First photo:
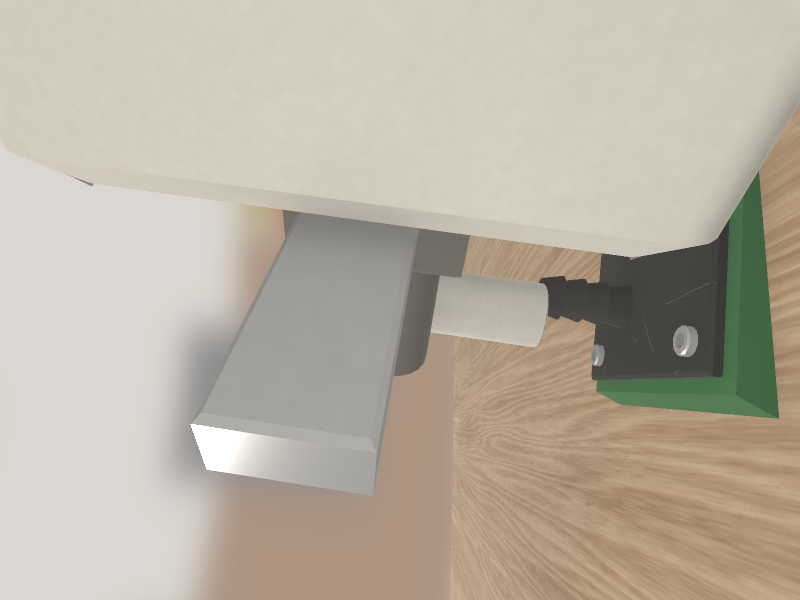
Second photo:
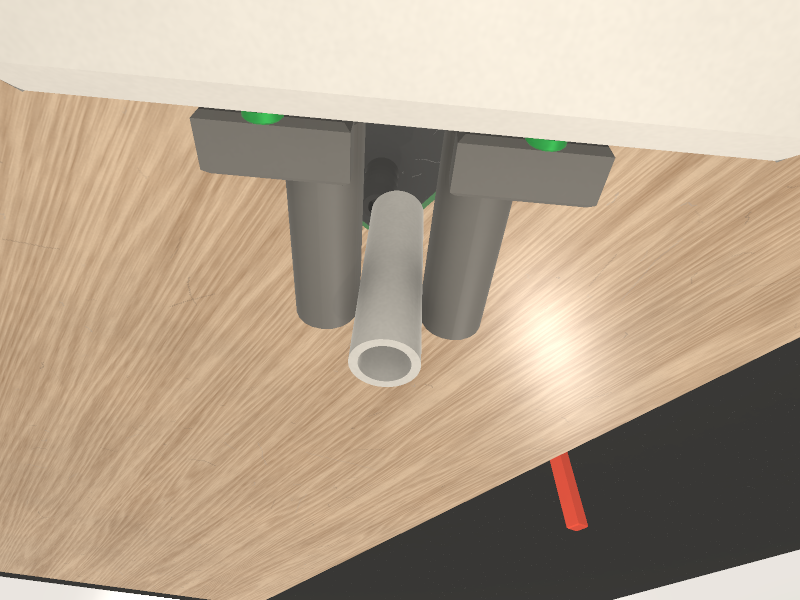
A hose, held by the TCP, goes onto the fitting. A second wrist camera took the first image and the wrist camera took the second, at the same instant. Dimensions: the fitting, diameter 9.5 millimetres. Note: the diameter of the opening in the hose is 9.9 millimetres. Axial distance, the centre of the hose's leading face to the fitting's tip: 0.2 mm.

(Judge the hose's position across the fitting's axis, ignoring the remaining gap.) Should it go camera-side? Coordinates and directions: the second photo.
Yes.

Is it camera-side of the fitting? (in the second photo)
No.
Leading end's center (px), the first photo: (539, 315)
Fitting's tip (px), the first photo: (539, 294)
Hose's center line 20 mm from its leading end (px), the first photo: (444, 302)
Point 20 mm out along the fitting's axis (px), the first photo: (447, 281)
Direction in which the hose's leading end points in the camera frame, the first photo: [0.99, 0.14, -0.04]
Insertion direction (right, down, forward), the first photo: [0.99, 0.14, -0.04]
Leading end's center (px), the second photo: (397, 213)
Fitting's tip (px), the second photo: (377, 207)
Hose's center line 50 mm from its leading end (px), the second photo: (384, 361)
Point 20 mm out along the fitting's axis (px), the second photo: (370, 254)
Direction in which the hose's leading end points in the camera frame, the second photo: [0.04, -0.67, 0.74]
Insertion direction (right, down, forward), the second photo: [0.04, -0.67, 0.74]
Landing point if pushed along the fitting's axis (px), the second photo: (397, 212)
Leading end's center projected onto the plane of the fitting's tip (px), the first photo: (540, 315)

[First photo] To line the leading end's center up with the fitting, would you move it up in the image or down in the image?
Up
